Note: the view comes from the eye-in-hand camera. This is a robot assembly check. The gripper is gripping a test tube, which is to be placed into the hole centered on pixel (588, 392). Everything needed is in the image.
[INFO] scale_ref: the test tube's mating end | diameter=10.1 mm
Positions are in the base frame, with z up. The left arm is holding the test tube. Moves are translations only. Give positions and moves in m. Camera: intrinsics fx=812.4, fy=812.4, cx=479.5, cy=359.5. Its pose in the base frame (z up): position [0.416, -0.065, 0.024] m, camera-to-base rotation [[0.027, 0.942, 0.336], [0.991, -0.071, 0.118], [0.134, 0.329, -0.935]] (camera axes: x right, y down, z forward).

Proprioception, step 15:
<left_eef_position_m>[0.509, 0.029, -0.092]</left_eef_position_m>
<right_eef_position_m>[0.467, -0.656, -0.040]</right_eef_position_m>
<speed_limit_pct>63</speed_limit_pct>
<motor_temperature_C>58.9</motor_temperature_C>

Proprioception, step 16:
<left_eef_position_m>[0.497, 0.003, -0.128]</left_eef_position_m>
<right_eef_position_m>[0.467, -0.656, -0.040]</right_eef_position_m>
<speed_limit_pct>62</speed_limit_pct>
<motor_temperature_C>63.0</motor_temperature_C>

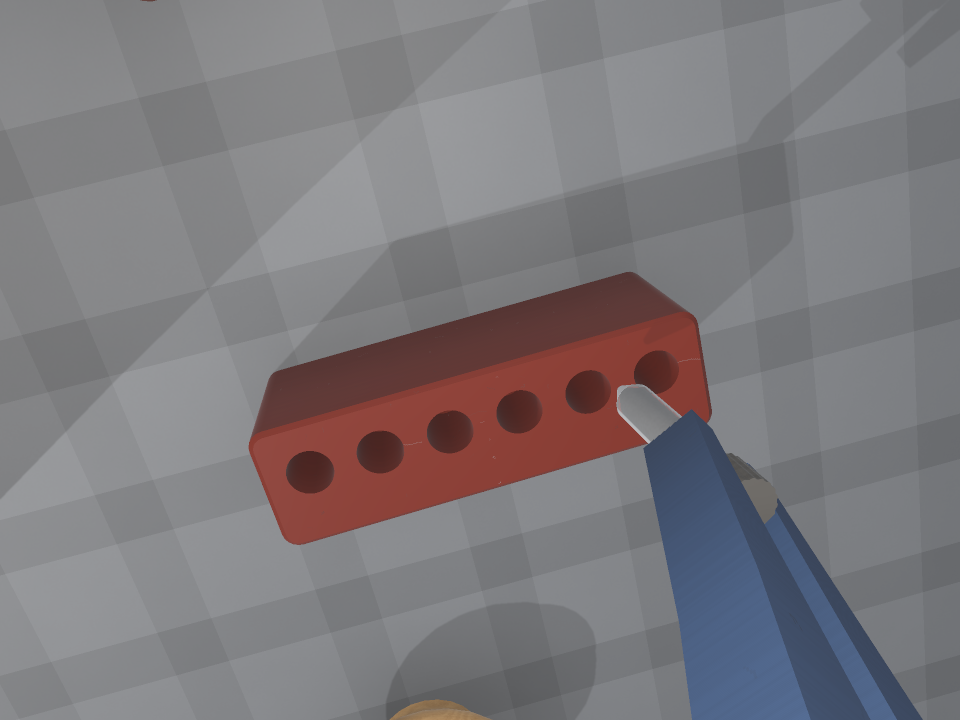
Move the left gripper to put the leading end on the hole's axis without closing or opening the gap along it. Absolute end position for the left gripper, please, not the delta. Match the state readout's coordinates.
[0.502, -0.003, -0.128]
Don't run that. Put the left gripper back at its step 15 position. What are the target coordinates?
[0.509, 0.029, -0.092]
